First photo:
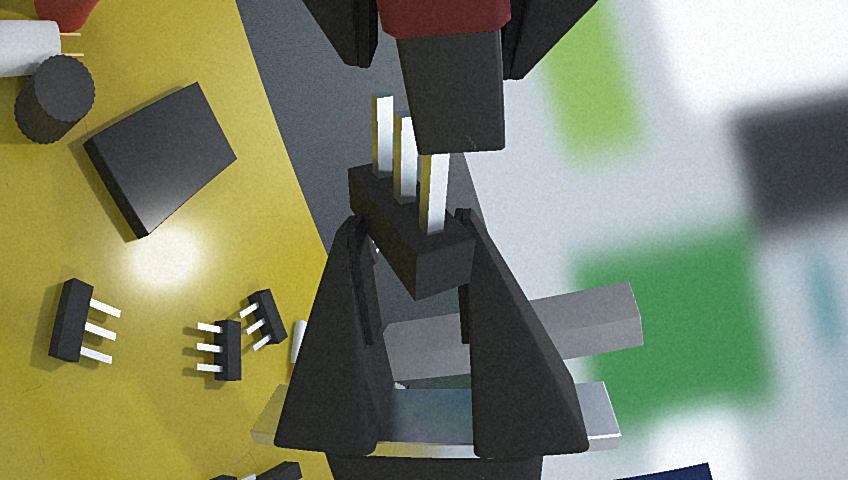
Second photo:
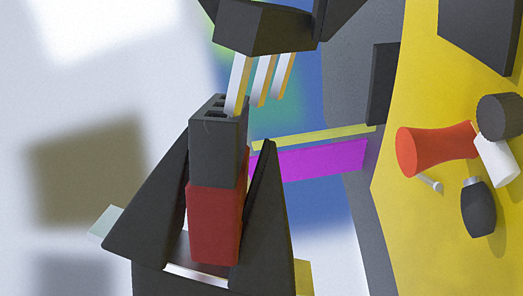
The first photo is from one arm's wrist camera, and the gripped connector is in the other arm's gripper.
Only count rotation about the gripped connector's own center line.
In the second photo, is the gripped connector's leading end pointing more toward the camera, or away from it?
away
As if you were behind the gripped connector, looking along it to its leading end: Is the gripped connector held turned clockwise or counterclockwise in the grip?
clockwise
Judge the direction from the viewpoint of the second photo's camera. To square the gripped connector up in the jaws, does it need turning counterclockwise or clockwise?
counterclockwise
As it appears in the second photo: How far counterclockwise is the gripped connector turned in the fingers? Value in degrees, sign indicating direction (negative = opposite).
-33
